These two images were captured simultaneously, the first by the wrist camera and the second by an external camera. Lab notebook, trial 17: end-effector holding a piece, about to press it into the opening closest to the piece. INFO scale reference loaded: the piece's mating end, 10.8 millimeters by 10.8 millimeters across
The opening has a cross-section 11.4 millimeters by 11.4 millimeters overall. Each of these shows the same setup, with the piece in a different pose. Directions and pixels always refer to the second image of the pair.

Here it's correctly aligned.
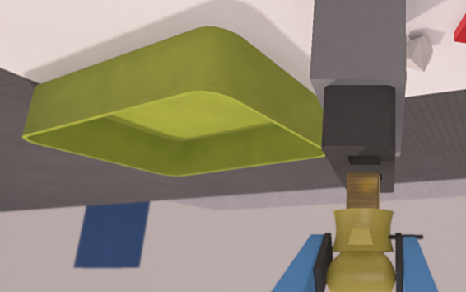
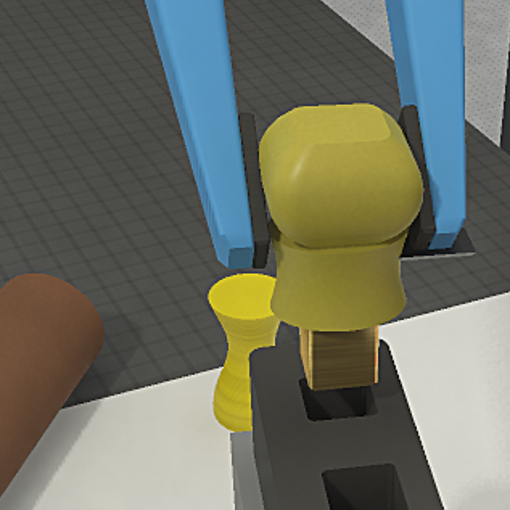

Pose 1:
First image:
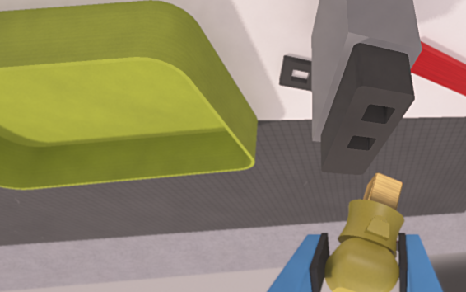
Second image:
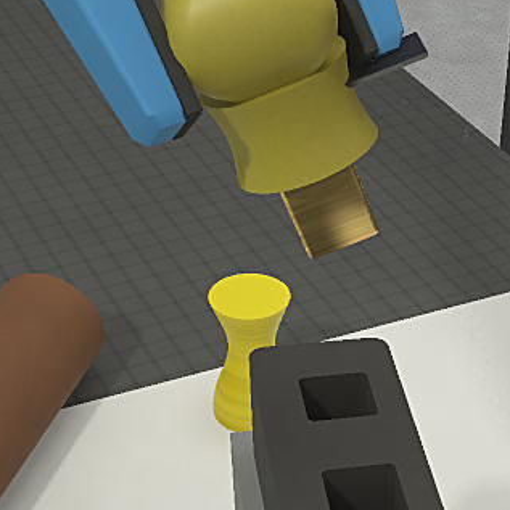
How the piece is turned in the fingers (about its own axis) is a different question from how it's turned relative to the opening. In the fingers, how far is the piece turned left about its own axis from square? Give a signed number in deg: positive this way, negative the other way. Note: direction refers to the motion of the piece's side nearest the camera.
22
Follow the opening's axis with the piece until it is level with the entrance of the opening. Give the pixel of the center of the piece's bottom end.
(338, 396)

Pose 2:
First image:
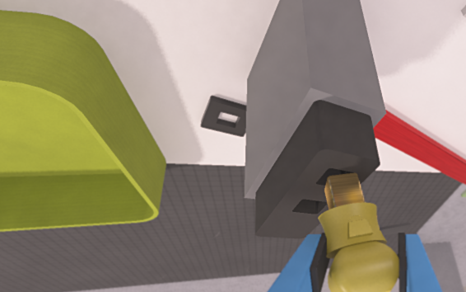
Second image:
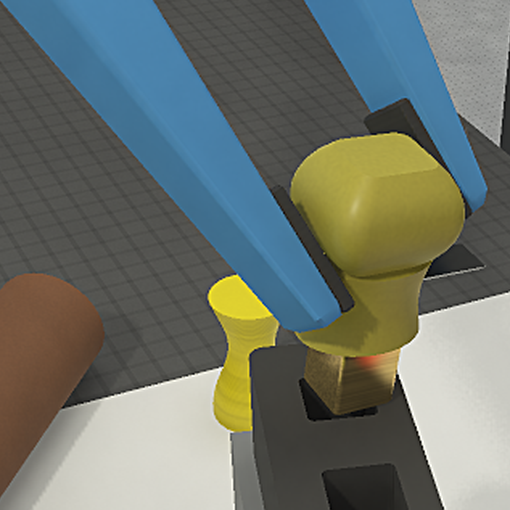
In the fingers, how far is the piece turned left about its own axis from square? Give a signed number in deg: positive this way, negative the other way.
17
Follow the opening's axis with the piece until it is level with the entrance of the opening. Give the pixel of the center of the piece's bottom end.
(347, 394)
